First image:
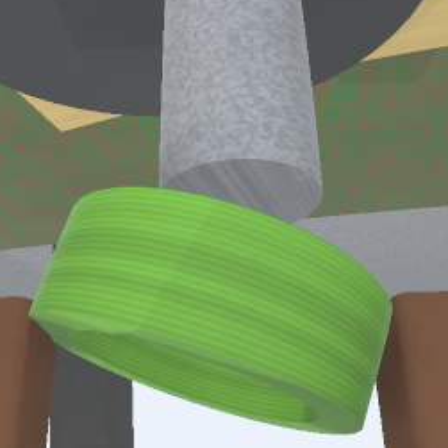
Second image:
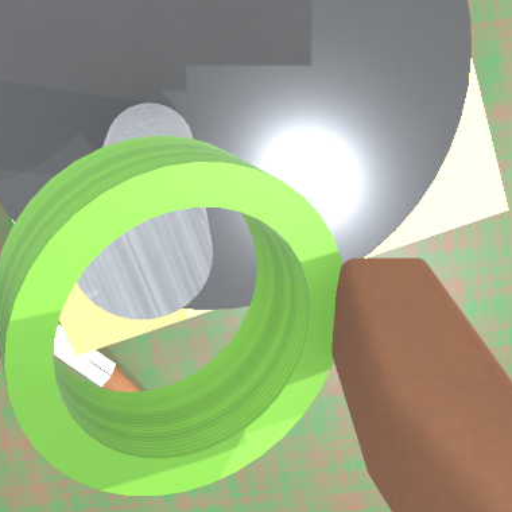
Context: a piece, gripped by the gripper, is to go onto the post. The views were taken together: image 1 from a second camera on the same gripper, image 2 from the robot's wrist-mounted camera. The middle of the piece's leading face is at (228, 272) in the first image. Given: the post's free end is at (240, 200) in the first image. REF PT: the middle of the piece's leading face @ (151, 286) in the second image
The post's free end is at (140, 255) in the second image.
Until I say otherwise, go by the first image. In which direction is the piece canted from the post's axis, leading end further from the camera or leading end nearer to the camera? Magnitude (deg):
0.5° nearer

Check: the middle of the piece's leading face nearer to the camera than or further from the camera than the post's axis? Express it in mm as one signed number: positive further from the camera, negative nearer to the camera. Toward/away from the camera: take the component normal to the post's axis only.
-0.2

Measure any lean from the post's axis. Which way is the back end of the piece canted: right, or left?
It's canted left.
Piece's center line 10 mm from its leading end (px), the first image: (200, 356)
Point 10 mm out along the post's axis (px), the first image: (243, 281)
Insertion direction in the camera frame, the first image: [-0.01, -0.94, 0.35]
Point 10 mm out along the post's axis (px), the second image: (138, 289)
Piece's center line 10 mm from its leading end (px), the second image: (180, 325)
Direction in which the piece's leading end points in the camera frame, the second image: [-0.33, -0.24, 0.91]
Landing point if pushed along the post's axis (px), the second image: (153, 256)
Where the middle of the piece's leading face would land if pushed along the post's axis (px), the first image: (227, 199)
